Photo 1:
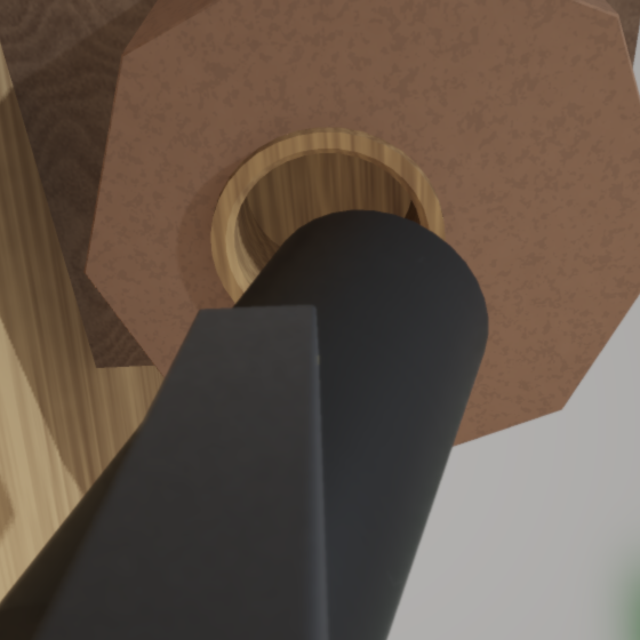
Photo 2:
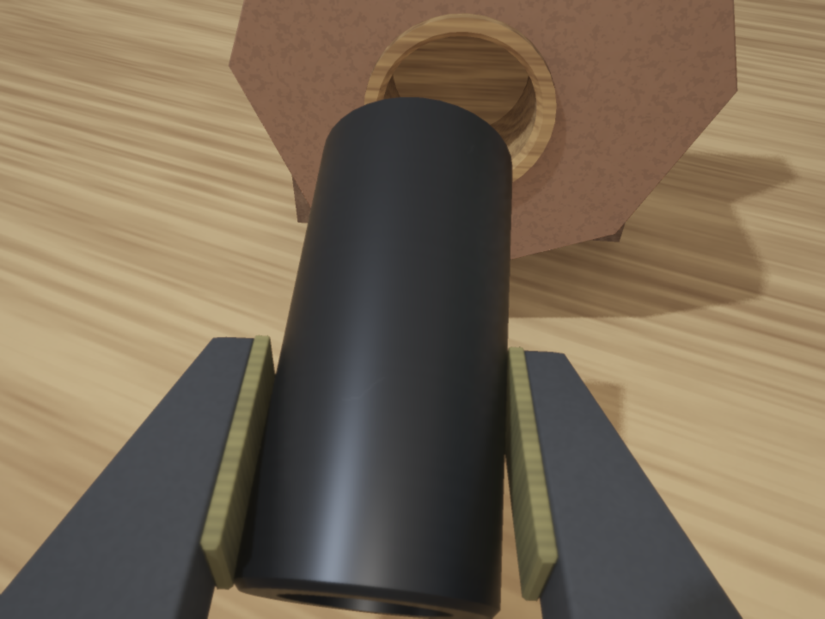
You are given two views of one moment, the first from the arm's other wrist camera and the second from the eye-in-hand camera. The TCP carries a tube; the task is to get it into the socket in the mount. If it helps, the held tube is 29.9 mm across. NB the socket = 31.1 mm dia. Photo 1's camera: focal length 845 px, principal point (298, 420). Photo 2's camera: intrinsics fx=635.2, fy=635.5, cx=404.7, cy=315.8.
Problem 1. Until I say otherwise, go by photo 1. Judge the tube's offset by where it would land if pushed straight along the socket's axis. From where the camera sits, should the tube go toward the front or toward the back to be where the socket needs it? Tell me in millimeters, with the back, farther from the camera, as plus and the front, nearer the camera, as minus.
+6.8 mm
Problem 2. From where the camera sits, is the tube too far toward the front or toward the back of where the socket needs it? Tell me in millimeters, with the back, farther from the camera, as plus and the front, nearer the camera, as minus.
-6.8 mm
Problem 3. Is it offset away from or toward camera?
Toward
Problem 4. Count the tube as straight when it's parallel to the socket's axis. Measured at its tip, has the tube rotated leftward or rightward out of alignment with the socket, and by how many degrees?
Rightward, 18°
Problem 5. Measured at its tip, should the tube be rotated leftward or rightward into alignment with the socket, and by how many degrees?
Leftward, 18°
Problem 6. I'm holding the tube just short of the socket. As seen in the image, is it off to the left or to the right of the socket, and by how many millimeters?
To the right, 6.5 mm
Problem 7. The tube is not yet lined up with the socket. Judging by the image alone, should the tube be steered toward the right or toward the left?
Toward the left
